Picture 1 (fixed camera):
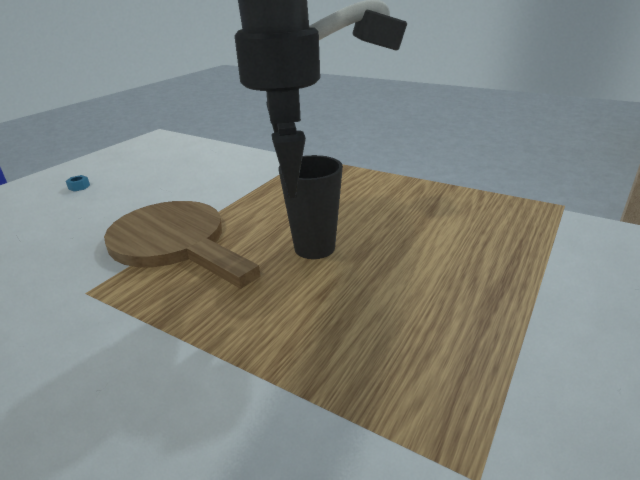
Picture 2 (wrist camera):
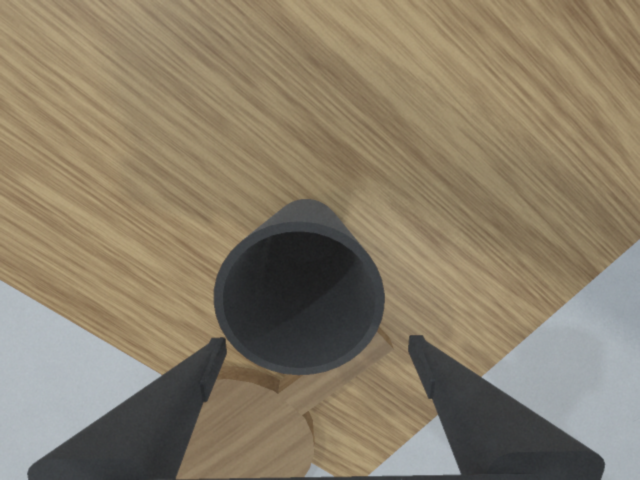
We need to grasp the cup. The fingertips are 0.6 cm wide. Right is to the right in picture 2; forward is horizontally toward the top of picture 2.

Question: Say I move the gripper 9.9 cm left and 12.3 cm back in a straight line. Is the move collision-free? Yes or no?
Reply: Yes
